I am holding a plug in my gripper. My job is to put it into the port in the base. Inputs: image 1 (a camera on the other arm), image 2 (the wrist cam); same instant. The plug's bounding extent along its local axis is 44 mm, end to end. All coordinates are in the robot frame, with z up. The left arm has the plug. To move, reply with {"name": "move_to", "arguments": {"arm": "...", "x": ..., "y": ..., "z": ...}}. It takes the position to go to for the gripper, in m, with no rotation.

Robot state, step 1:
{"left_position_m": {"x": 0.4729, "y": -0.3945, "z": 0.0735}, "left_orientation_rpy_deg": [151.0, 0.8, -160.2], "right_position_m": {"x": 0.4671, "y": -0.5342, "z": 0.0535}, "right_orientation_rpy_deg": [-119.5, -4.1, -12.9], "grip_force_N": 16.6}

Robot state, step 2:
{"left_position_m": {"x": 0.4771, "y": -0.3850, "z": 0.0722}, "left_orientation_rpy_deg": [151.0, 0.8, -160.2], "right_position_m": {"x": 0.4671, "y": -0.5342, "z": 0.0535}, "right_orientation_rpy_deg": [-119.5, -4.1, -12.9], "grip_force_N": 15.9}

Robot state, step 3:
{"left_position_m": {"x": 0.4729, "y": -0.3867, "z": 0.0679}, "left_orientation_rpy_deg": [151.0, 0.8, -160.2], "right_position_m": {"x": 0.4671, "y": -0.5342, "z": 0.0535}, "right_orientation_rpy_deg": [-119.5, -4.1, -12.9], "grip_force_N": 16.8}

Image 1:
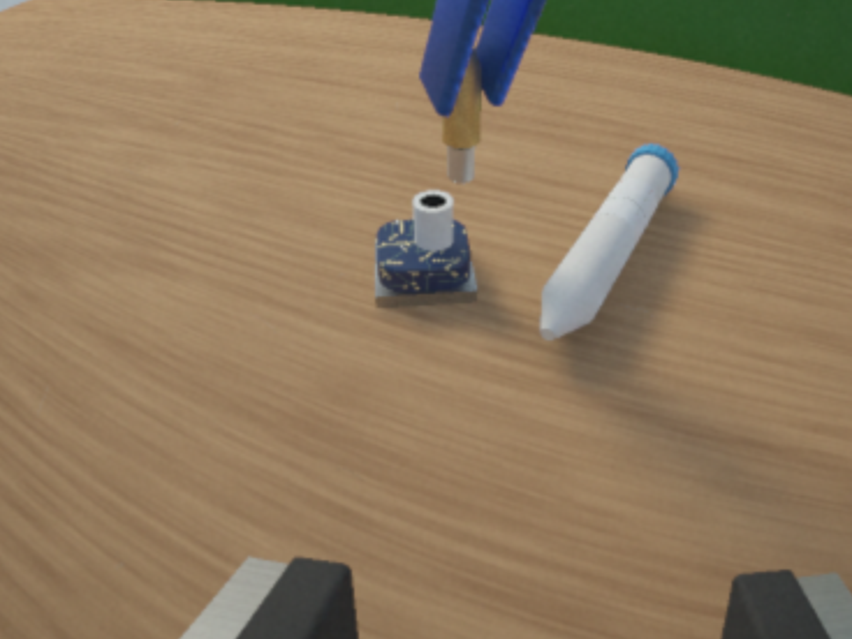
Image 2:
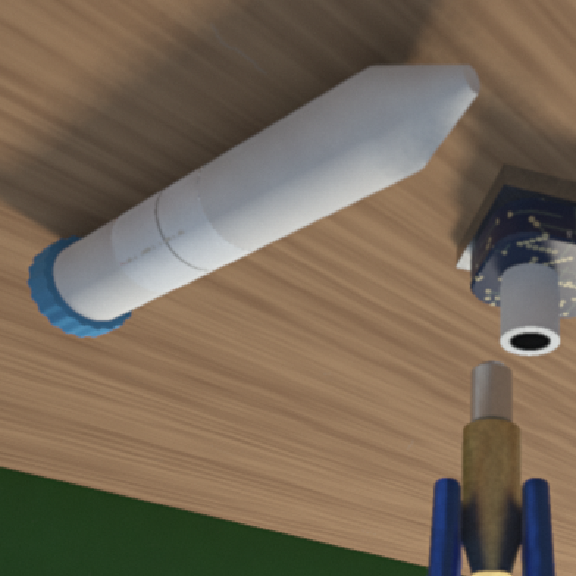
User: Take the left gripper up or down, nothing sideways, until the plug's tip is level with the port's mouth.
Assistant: {"name": "move_to", "arguments": {"arm": "left", "x": 0.4729, "y": -0.3867, "z": 0.0599}}
